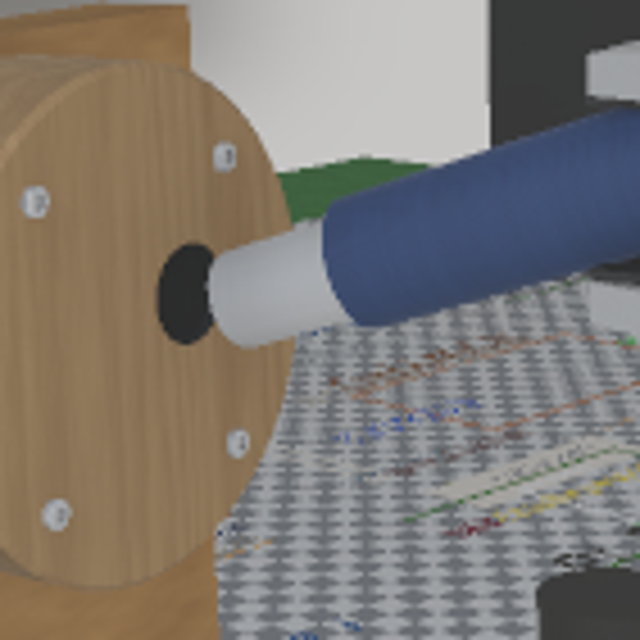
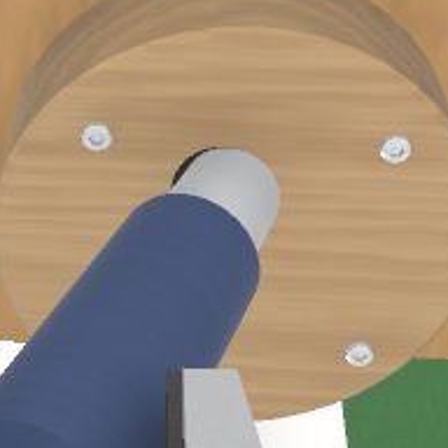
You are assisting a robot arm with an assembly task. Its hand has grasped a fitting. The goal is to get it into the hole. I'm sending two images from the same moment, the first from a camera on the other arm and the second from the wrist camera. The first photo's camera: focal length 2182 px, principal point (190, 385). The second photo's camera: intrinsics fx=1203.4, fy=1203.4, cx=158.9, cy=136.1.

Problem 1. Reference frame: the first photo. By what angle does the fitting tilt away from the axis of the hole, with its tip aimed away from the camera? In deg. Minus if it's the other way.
-2
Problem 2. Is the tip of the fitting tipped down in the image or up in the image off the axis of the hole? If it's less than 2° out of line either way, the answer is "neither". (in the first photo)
down
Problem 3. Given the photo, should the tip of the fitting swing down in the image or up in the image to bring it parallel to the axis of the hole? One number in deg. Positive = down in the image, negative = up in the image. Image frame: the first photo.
-20
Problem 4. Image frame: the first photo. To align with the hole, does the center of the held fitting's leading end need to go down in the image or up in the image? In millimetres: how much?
0 mm
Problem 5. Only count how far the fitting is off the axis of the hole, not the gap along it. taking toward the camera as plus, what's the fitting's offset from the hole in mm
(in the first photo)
-3 mm
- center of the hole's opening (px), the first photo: (189, 293)
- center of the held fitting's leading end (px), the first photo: (236, 300)
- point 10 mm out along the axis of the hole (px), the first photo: (248, 301)
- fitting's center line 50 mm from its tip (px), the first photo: (567, 200)
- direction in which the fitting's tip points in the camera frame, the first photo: [-0.78, 0.22, 0.58]
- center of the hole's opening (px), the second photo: (221, 189)
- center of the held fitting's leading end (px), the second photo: (232, 192)
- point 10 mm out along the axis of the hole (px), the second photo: (224, 232)
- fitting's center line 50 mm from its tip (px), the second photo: (94, 404)
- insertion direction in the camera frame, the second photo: [0.00, -0.53, 0.85]
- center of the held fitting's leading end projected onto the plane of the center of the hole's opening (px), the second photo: (230, 169)
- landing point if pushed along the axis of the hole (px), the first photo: (205, 296)
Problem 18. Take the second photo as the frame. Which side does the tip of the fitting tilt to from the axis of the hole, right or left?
right
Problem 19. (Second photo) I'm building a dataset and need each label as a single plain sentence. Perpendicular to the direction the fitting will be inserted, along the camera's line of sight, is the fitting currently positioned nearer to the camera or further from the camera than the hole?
It is positioned nearer to the camera.
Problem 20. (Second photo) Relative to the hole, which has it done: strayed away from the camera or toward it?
toward
